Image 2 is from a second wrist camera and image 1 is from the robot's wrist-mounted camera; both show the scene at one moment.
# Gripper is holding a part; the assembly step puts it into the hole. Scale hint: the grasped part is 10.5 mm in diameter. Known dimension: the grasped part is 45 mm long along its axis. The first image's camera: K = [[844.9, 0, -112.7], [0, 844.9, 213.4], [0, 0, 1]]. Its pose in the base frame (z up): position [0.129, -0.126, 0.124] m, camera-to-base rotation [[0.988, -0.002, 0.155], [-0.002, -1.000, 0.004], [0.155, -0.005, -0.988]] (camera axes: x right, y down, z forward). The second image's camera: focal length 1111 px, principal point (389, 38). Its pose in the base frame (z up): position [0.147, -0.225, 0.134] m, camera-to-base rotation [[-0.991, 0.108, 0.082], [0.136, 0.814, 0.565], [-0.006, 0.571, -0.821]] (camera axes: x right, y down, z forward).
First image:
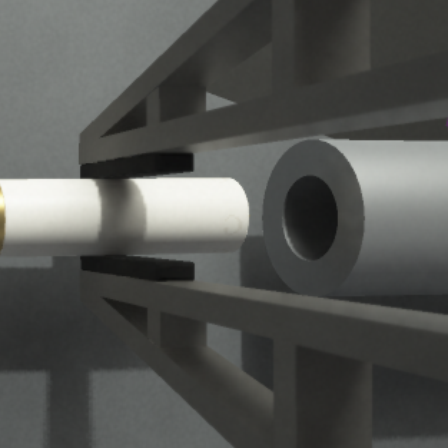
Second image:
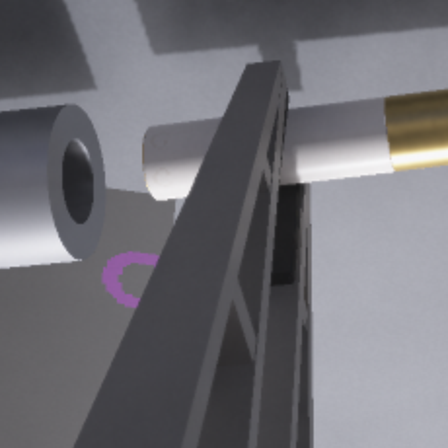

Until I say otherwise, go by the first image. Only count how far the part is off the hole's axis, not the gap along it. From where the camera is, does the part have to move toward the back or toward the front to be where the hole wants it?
front
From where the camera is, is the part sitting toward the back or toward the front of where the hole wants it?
back
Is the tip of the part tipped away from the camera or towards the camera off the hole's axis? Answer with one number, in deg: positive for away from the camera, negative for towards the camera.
-1
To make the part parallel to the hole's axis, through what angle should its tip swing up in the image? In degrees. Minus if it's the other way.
-1
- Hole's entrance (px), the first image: (308, 218)
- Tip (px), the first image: (230, 215)
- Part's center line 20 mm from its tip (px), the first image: (93, 217)
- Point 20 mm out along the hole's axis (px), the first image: (173, 218)
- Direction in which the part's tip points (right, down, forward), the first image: [0.99, -0.01, 0.13]
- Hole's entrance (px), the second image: (78, 181)
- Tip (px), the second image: (152, 163)
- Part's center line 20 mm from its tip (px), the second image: (291, 146)
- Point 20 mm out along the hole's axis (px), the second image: (218, 167)
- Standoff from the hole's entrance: 10 mm
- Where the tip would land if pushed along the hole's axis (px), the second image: (83, 170)
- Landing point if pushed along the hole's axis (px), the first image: (296, 215)
